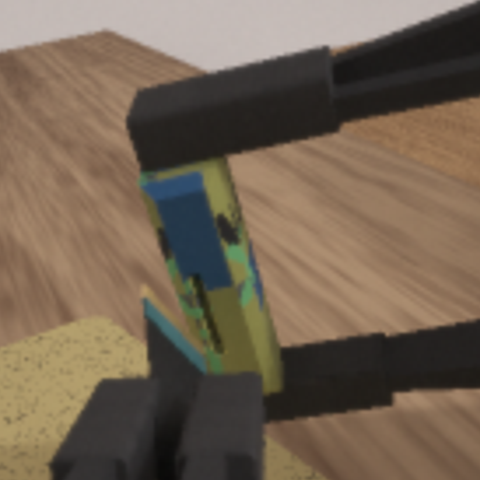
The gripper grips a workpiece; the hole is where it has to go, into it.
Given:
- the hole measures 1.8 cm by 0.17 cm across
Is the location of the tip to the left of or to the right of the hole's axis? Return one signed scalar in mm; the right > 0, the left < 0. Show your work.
Tip at (172, 317), hole at (207, 317)
Gap along the axis ≈ 0.6 mm
Pushed straight in, it lands at (173, 315)
Its miss has a component of 34.8 px to the left
Scale that way ≈ 5.51 px/mm
Offset = 34.8 / 5.51 = 6.3 mm
So: -6.3

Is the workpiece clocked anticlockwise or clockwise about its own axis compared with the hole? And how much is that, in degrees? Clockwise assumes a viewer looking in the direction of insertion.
Anticlockwise, 21°

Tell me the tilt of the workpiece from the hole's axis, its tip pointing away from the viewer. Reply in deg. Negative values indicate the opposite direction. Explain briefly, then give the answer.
If it were straight, the workpiece would be seen about 35° from end-on
It's seen about 33° from end-on
Its rear end leans 35 - 33 = 2° toward the viewer, so its tip points away from the viewer
So: 2

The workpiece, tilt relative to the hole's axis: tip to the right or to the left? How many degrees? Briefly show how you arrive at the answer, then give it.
Tip at (172, 317)
20 mm back along its center line: (180, 382)
If it were straight, that would be at (164, 386)
The difference has a component of 15.9 px to the right
At about 6.07 px/mm, that's 15.9 / 6.07 = 2.6 mm
Its rear end leans asin(2.6 / 20) = 7° that way, so its tip points to the left
So: Left, 7°

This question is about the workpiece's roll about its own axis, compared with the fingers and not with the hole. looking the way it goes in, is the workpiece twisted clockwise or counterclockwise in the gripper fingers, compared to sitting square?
counterclockwise

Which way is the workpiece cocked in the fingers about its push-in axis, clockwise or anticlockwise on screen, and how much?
anticlockwise, 32°

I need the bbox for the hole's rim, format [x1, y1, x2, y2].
[189, 274, 225, 356]

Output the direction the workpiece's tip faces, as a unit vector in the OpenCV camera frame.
[-0.10, -0.63, 0.77]

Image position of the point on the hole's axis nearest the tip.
(207, 318)

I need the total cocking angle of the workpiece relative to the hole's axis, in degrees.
8°
